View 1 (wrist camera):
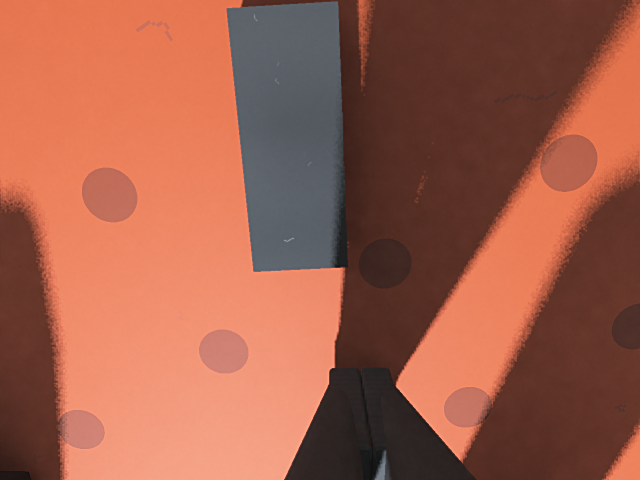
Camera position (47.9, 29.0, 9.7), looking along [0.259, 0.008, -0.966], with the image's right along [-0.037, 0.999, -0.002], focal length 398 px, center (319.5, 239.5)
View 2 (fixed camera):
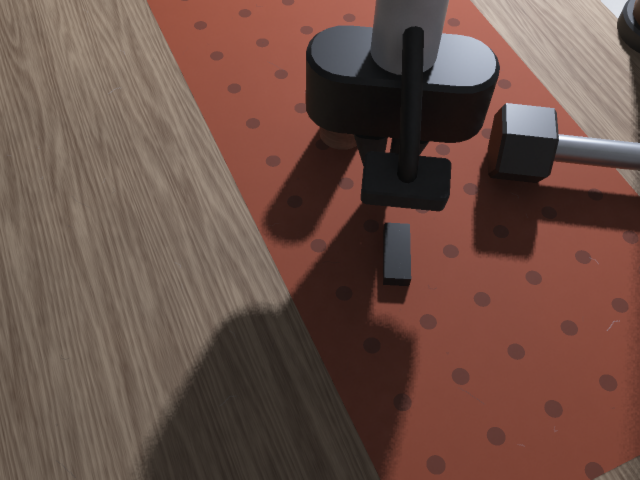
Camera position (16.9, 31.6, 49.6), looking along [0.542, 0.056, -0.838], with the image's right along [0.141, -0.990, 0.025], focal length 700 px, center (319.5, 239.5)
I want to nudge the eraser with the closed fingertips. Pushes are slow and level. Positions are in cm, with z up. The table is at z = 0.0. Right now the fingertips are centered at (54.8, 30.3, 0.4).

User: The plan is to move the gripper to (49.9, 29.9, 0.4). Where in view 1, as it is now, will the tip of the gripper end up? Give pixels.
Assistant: (354, 219)

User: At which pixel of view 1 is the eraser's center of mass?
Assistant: (293, 147)

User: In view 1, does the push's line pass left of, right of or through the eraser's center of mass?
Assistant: Right of it

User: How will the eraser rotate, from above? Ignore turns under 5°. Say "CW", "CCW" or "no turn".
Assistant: CCW

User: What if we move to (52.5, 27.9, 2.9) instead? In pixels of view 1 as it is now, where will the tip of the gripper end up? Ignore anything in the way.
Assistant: (257, 374)
